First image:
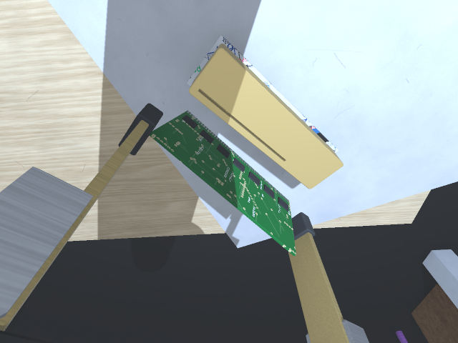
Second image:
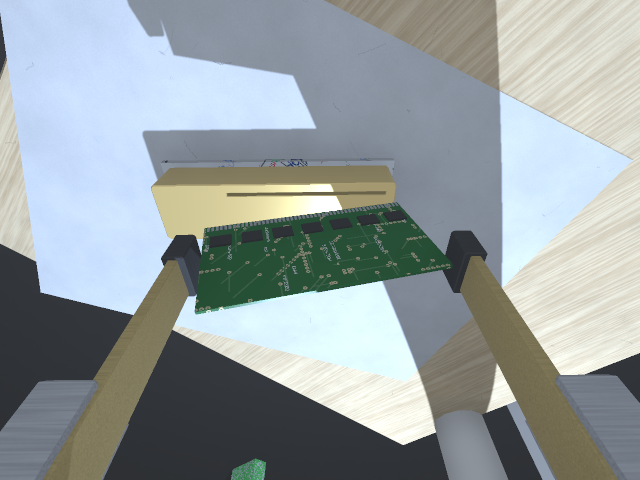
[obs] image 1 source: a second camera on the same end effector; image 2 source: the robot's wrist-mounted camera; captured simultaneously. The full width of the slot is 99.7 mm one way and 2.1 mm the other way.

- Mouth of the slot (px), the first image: [246, 129]
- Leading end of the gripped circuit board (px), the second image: [305, 215]
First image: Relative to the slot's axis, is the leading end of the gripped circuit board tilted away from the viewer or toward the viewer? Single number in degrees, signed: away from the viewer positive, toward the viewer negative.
10
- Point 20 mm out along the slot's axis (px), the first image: [247, 139]
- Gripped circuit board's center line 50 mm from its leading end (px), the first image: [229, 195]
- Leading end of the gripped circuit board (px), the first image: [240, 158]
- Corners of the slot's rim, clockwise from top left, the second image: [229, 193], [382, 191], [382, 194], [230, 196]
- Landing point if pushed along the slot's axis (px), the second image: [308, 182]
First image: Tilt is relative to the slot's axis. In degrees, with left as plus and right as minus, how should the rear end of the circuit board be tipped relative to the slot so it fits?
-8°
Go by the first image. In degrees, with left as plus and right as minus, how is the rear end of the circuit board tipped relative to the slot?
+8°
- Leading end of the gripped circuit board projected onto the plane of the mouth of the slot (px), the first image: [238, 134]
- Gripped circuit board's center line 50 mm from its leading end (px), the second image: [331, 281]
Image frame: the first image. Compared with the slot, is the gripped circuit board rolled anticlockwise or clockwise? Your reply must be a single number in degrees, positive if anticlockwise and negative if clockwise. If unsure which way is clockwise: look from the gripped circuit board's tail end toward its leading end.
0
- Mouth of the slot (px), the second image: [306, 194]
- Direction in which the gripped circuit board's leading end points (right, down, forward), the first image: [0.17, -0.44, 0.88]
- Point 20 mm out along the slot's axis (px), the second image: [304, 209]
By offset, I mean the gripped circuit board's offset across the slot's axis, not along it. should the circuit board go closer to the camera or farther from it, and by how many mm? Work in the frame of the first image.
closer to the camera, 4.1 mm
